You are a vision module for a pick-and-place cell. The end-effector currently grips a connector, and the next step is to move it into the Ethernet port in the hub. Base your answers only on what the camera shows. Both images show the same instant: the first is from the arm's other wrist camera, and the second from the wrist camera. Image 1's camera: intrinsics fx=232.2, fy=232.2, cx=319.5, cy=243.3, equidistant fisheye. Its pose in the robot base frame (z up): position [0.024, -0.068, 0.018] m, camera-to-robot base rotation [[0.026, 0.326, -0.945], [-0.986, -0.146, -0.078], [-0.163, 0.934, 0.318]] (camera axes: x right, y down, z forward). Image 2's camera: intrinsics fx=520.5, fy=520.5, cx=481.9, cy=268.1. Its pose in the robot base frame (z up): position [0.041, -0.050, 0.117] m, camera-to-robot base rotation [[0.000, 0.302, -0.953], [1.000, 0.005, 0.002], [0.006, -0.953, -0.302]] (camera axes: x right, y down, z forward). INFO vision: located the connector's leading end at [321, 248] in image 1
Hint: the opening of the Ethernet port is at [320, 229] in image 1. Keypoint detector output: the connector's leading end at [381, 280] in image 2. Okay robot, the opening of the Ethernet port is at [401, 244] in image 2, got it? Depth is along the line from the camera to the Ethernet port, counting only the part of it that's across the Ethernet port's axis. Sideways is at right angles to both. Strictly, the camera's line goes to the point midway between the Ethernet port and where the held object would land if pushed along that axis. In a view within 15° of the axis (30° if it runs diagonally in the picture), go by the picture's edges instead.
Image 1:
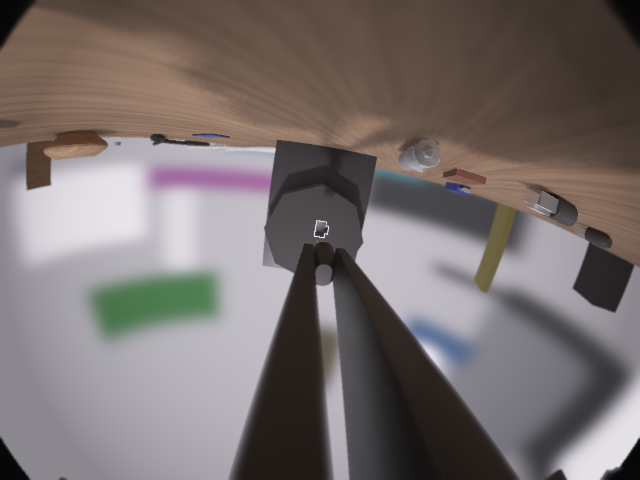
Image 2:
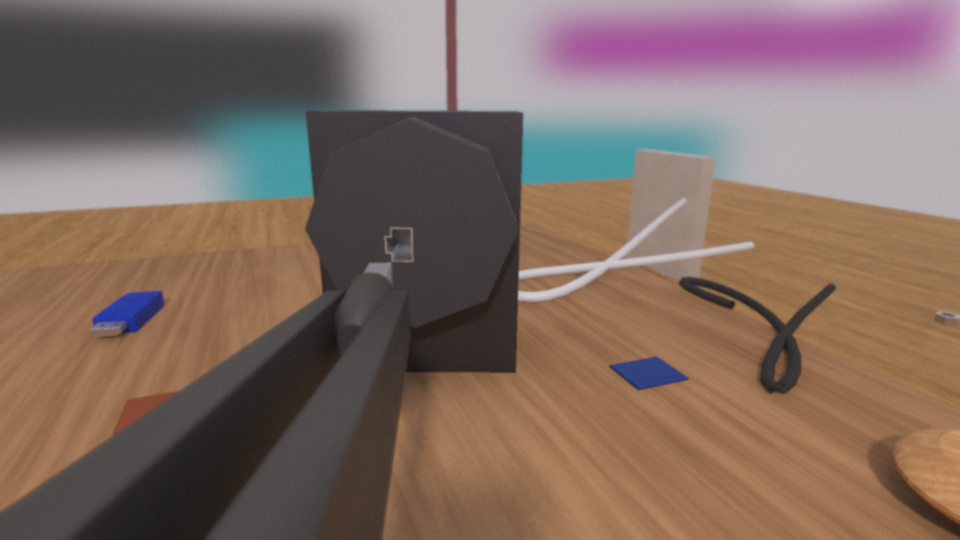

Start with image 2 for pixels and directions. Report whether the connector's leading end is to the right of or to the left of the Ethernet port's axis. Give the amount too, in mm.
0 mm
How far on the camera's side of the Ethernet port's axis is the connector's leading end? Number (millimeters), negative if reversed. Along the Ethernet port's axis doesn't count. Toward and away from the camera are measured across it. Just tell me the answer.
0
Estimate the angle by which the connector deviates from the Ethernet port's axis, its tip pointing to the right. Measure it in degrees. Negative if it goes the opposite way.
-3
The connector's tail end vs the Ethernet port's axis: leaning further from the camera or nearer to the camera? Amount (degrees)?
further, 1 degree
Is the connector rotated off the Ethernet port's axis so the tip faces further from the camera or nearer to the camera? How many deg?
nearer, 1 degree
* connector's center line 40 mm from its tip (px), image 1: [323, 274]
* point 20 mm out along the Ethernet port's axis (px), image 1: [321, 236]
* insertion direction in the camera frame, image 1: [-0.03, -0.33, 0.95]
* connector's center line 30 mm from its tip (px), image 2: [362, 324]
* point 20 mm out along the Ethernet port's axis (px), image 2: [393, 259]
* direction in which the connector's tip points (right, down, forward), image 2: [-0.03, -0.34, 0.94]
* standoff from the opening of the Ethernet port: 43 mm
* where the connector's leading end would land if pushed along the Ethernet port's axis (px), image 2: [402, 244]
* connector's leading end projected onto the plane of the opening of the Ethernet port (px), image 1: [320, 229]
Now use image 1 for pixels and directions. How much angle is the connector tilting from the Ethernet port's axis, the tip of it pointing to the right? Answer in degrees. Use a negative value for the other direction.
1
